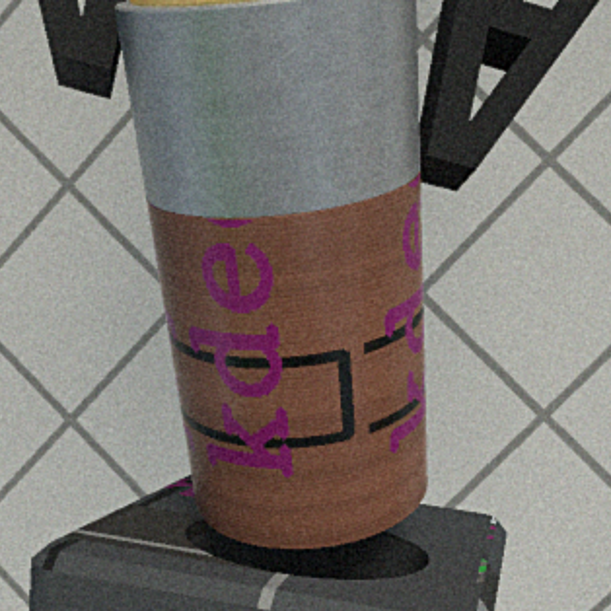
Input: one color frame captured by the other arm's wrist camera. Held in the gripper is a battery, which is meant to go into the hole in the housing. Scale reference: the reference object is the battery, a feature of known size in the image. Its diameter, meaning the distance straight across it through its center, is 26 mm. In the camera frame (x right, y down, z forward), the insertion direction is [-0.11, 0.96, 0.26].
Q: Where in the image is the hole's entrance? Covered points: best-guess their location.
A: [307, 543]

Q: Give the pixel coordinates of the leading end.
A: [311, 488]

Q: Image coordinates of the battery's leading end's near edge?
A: [311, 551]

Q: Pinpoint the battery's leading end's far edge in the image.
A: [311, 436]

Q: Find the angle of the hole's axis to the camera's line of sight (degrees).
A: 76 degrees

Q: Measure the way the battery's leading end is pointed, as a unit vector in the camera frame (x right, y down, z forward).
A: [0.10, 0.83, 0.55]

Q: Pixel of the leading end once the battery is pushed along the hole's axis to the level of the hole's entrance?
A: [306, 531]

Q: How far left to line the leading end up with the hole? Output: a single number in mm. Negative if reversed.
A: -0.3

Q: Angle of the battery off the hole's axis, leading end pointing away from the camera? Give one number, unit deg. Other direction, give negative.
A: 19

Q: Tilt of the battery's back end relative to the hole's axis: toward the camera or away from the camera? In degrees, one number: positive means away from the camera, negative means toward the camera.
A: -19

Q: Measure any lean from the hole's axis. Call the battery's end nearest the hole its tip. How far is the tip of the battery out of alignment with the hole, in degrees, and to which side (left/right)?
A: 10 degrees, right

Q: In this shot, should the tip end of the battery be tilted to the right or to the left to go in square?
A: It should be tilted to the left.

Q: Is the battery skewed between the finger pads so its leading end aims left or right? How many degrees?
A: Right, 20 degrees

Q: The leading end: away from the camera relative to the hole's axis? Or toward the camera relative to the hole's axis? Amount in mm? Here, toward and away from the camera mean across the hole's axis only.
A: Away, 5.1 mm
